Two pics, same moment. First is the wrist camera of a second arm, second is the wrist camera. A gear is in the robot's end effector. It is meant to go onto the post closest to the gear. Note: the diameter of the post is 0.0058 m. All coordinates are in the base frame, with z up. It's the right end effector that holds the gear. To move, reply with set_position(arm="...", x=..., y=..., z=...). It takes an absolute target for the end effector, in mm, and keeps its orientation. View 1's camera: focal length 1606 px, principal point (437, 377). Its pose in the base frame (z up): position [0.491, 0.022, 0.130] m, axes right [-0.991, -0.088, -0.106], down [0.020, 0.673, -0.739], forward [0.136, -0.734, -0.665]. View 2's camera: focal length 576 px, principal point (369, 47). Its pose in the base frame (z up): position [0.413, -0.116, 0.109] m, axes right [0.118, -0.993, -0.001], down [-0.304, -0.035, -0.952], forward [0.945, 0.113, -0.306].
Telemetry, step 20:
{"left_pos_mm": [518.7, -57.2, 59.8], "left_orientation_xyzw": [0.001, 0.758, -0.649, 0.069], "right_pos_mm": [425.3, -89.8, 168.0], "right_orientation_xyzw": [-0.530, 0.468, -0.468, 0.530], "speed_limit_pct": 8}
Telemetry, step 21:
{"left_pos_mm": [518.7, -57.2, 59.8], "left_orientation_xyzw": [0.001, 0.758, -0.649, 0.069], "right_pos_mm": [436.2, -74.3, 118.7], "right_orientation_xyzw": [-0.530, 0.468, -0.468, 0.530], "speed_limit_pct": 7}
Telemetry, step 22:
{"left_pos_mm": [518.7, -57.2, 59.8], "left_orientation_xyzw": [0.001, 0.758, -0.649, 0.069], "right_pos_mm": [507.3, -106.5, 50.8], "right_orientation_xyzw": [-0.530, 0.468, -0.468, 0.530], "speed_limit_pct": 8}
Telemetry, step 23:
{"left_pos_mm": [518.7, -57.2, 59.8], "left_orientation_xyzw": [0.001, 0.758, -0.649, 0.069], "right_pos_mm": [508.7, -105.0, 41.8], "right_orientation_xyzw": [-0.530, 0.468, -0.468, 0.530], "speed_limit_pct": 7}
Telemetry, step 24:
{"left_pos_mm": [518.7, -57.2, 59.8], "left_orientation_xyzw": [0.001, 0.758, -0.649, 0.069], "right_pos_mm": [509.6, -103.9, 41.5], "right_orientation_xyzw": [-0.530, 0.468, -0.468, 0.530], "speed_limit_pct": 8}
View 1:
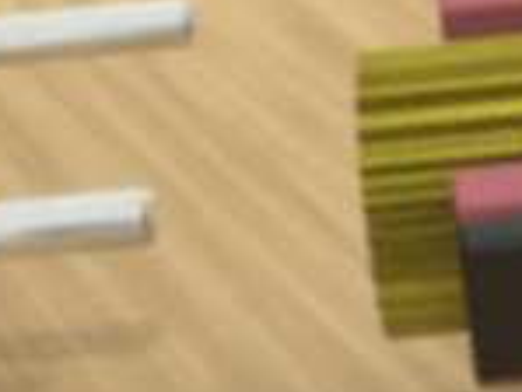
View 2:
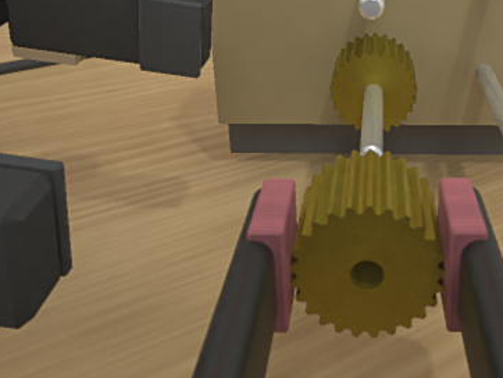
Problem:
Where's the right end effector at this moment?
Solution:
[509.6, -103.9, 41.5]

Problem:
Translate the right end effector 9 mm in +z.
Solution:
set_position(arm="right", x=509.6, y=-103.9, z=50.5)

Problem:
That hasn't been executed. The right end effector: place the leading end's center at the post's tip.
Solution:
set_position(arm="right", x=531.1, y=-101.8, z=41.6)
